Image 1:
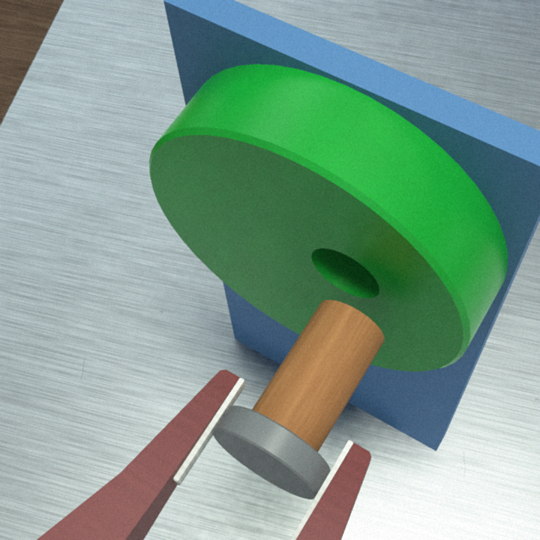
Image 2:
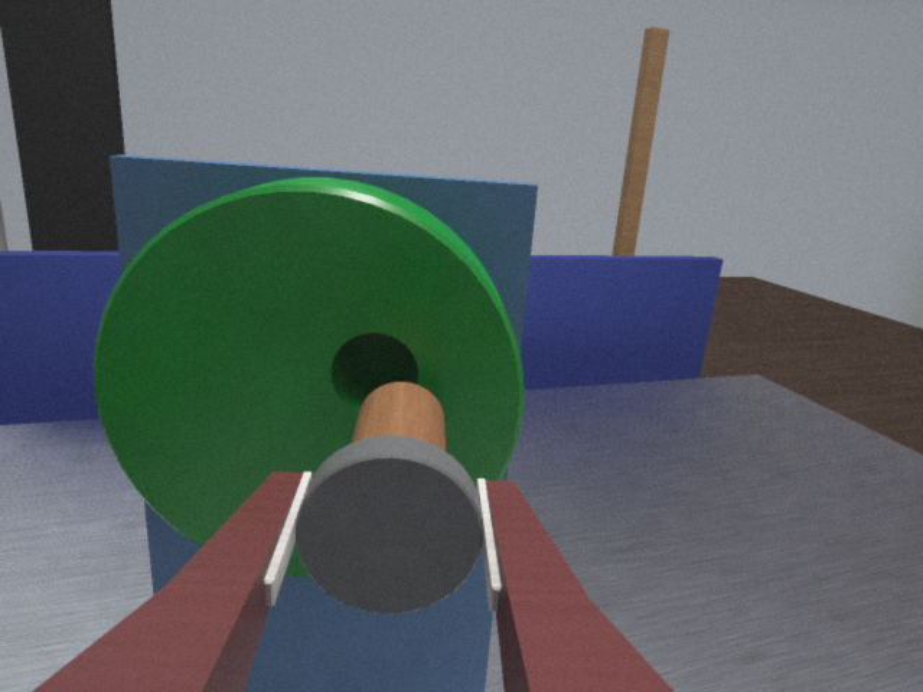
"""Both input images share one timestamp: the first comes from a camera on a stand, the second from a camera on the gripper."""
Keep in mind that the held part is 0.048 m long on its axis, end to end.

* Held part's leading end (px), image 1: [351, 323]
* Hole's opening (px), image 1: [345, 273]
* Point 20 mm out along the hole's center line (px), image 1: [309, 328]
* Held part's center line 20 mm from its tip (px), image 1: [316, 379]
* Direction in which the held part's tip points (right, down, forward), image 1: [0.52, -0.76, 0.37]
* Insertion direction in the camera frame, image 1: [0.52, -0.76, 0.37]
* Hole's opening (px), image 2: [374, 374]
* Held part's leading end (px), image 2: [401, 421]
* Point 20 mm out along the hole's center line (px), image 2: [367, 406]
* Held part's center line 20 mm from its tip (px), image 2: [397, 461]
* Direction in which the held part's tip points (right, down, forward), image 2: [-0.04, -0.32, 0.95]
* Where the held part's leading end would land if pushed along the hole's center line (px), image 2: [402, 407]
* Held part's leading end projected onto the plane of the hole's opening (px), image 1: [366, 299]

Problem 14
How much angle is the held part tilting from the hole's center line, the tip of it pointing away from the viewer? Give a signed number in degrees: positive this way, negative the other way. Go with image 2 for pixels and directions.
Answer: 0

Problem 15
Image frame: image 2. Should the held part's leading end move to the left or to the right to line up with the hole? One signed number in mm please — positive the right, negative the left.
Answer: -8.4

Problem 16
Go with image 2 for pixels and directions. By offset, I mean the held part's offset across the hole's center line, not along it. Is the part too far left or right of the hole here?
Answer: right

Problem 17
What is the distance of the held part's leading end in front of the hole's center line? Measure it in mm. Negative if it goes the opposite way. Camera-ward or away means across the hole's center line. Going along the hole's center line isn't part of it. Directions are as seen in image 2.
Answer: -7.9

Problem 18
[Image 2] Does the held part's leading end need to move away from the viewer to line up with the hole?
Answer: No
